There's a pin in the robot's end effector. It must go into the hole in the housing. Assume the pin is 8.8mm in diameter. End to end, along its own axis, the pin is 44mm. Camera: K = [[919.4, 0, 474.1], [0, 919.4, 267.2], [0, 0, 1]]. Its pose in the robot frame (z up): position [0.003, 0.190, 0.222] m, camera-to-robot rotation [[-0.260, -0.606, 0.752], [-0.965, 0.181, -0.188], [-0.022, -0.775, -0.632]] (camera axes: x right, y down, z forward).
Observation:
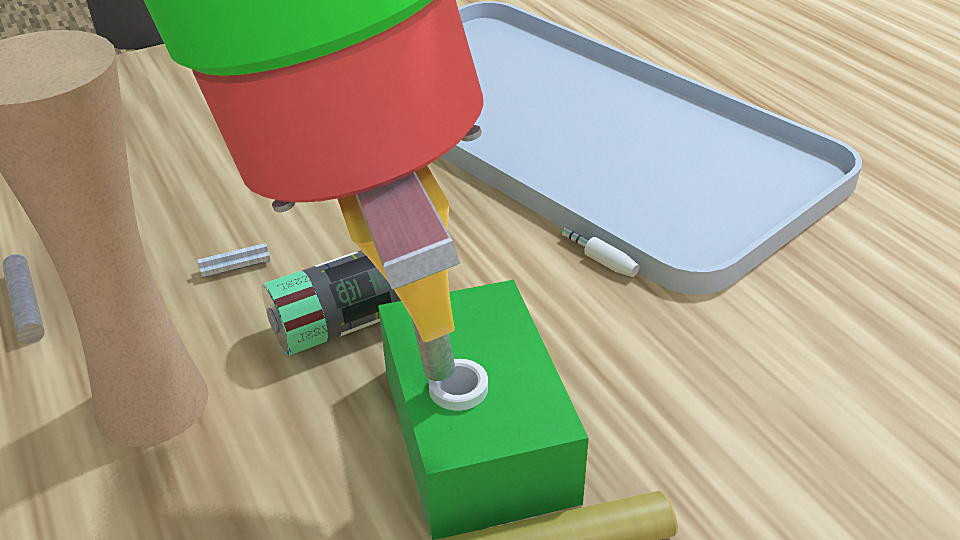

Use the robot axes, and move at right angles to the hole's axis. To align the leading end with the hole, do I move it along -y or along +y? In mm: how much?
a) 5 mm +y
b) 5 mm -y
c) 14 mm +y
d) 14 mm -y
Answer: b
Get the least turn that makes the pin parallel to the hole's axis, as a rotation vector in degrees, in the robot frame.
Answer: [6, -2, 0]
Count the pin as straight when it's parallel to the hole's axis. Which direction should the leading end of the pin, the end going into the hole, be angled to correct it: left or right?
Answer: left
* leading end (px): (439, 369)
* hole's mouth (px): (458, 378)
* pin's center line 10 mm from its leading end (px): (434, 343)
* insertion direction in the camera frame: [0.02, 0.77, 0.63]
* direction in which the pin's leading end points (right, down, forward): [0.13, 0.77, 0.62]
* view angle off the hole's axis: 44.0°
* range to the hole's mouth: 26.2 cm
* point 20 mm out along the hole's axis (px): (455, 326)
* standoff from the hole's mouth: 5 mm
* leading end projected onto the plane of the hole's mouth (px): (440, 382)
